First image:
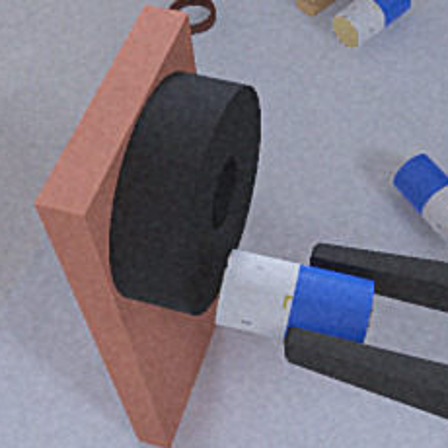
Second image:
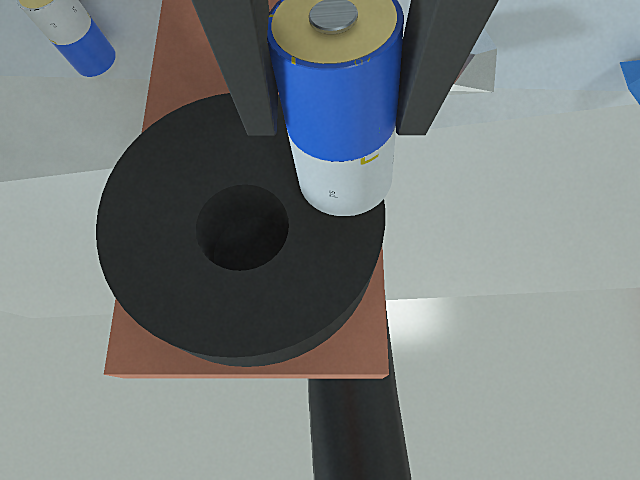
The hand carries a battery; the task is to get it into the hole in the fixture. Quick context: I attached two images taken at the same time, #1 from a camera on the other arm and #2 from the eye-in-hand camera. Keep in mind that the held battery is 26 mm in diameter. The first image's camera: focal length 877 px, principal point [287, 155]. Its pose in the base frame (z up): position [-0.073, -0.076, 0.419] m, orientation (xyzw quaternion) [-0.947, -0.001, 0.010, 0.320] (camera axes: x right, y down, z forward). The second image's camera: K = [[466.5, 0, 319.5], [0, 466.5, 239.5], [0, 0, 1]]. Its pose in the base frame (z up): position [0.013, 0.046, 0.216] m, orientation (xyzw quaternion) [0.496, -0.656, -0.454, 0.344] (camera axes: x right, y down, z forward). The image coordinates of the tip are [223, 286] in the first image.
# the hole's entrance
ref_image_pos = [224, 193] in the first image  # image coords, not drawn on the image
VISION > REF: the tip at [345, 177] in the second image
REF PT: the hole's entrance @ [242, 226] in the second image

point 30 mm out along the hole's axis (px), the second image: [221, 176]
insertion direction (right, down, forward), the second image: [0.00, 0.35, 0.94]

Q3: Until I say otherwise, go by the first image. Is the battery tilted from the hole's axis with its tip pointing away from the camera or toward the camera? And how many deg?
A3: toward, 9°

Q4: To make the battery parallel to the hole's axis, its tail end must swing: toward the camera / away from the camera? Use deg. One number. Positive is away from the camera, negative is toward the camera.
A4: -9
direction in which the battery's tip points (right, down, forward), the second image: [0.09, 0.47, 0.88]

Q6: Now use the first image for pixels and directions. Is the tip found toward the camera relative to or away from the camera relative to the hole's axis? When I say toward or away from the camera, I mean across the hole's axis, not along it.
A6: toward

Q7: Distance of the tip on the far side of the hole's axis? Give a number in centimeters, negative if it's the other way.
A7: -0.49
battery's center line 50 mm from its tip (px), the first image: [366, 318]
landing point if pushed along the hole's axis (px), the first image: [199, 279]

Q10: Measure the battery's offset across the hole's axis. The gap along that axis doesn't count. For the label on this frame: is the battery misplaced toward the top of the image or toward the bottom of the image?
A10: Bottom

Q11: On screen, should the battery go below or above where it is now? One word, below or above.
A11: above
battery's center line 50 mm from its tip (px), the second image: [333, 19]
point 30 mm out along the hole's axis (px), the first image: [306, 212]
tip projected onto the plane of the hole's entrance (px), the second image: [343, 191]

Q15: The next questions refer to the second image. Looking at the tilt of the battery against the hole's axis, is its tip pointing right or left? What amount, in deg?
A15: right, 4°
